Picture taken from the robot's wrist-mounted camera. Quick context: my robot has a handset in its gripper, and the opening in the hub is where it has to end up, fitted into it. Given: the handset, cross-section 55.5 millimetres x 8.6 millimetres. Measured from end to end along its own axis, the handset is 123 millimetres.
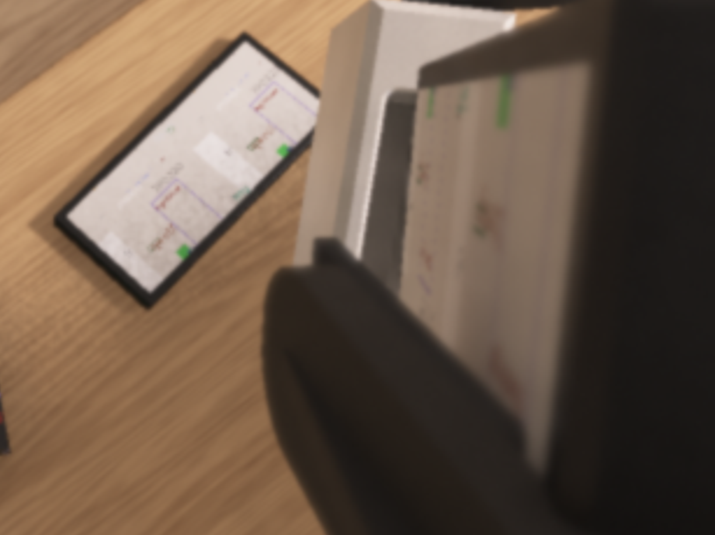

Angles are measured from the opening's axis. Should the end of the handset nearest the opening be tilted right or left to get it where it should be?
left
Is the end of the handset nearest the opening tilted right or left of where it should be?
right
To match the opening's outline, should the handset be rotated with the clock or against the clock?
with
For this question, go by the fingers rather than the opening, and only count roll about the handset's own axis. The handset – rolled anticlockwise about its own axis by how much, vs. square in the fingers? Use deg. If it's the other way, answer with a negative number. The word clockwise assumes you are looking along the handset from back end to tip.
-5
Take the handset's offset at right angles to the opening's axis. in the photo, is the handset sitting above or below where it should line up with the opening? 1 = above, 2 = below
1
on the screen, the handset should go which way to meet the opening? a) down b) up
a
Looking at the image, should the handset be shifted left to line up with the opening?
Yes
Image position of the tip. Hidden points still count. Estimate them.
(431, 234)
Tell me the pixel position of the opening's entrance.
(391, 244)
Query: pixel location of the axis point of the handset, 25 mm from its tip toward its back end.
(448, 255)
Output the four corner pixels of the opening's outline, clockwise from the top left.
(388, 89), (445, 96), (395, 397), (338, 388)
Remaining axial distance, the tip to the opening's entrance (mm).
Unclear when looking along the axis: about 11 to 33 mm. A side view would help.
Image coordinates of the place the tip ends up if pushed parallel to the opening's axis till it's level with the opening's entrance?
(395, 228)
